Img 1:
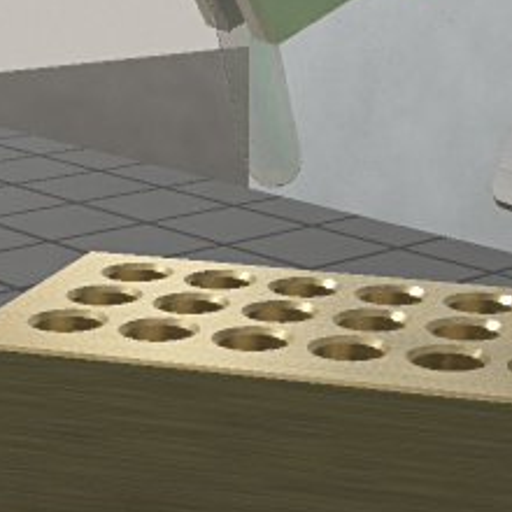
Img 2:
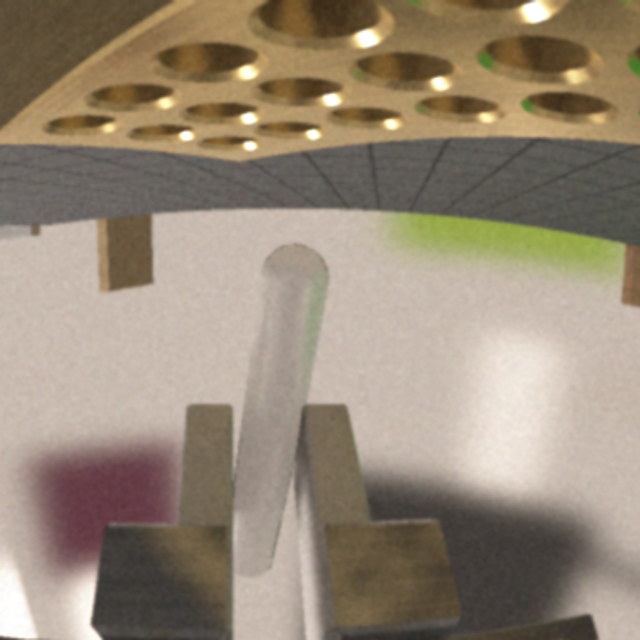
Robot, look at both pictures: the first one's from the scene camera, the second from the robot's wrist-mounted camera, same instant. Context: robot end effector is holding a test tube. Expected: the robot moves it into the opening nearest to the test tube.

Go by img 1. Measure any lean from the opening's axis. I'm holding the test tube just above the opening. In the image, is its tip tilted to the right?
Yes

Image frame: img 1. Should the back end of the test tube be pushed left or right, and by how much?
Right, 13°

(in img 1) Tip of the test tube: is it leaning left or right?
Right.
